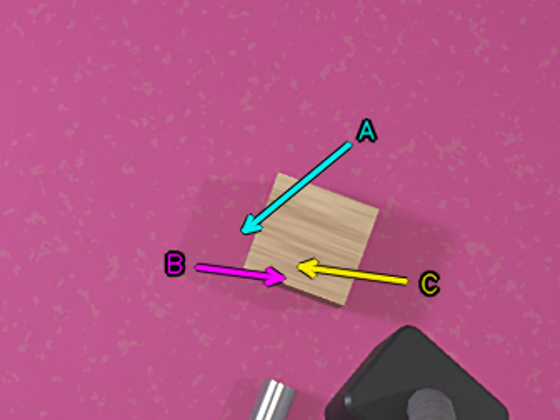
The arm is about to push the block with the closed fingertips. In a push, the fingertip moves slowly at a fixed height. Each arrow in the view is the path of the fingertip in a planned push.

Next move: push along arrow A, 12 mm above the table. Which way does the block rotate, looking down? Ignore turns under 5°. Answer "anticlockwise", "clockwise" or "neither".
anticlockwise
